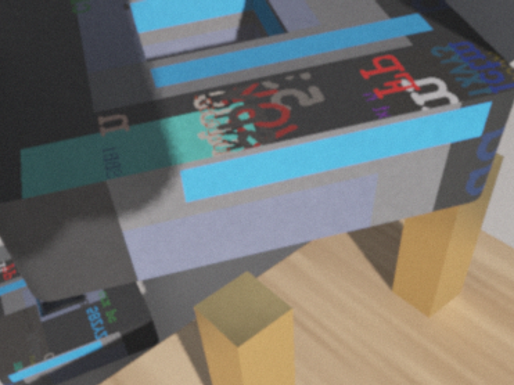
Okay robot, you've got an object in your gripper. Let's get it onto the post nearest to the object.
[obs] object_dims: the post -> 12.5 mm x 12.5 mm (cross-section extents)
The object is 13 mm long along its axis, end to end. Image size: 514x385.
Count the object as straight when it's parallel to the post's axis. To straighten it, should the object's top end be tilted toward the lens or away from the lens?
Away from the lens, 2 degrees.
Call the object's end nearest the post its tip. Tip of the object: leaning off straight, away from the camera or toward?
Away
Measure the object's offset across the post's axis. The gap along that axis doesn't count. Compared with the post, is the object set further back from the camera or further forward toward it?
Further forward
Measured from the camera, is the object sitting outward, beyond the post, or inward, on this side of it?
Inward
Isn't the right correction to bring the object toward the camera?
No
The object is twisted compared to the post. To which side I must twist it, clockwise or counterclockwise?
Counterclockwise
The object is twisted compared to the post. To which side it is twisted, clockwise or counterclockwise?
Clockwise
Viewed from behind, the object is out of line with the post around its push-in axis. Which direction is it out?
Clockwise
